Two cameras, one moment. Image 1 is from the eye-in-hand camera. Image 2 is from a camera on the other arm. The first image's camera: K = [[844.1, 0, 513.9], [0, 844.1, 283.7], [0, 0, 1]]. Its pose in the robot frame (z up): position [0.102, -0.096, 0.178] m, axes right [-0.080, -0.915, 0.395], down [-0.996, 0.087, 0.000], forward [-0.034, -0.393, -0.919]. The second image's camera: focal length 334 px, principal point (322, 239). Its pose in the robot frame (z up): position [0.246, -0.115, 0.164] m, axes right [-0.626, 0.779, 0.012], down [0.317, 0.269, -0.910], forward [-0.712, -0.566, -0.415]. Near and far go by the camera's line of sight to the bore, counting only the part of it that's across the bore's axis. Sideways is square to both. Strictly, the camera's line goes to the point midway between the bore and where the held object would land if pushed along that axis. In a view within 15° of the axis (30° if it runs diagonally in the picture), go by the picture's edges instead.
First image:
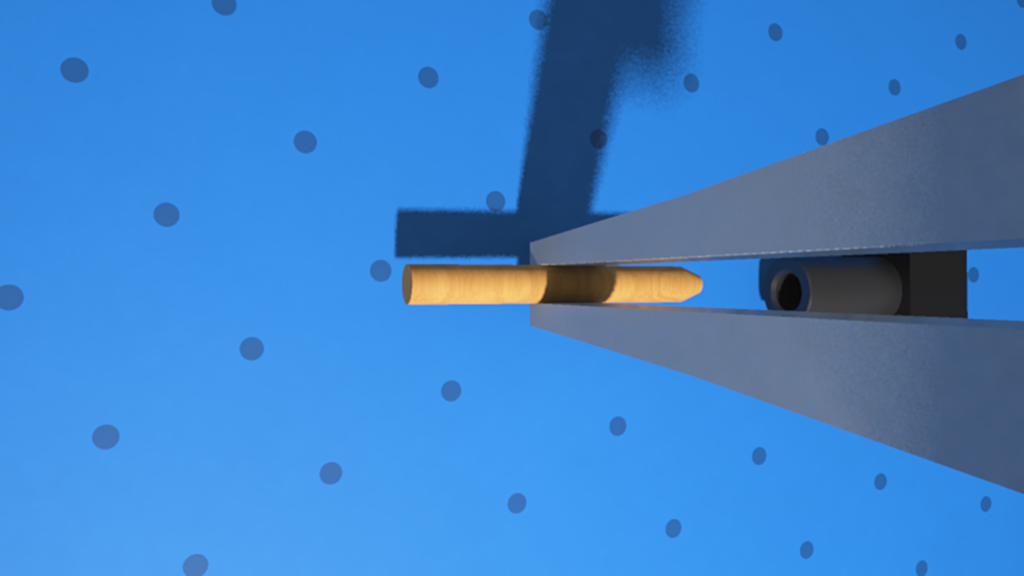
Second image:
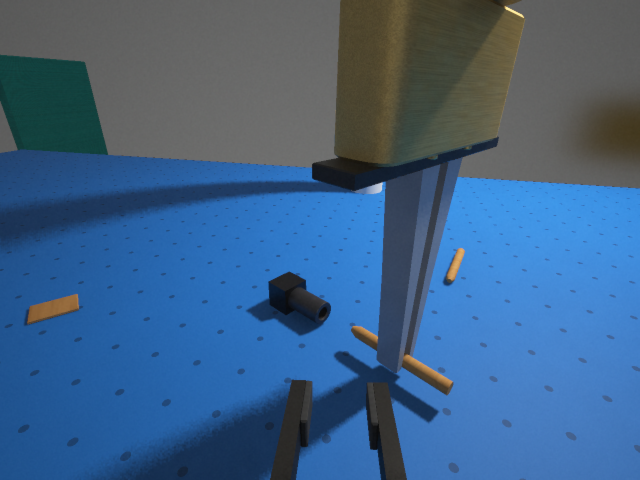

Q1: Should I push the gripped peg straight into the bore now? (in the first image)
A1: Not yet. Shift the gripped peg 2 mm toward the bottom of the picture and 4 mm further from the camera. Then push it straight in.
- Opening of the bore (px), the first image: (785, 292)
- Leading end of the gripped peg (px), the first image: (697, 284)
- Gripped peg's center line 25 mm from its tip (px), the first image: (601, 284)
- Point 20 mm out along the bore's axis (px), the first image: (720, 293)
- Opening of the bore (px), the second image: (323, 313)
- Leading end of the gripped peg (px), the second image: (352, 328)
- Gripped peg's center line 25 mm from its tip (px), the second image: (383, 347)
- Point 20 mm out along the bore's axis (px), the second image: (344, 325)
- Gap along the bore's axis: 29 mm
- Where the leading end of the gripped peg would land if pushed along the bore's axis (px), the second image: (321, 310)
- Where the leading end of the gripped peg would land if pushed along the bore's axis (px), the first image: (797, 282)
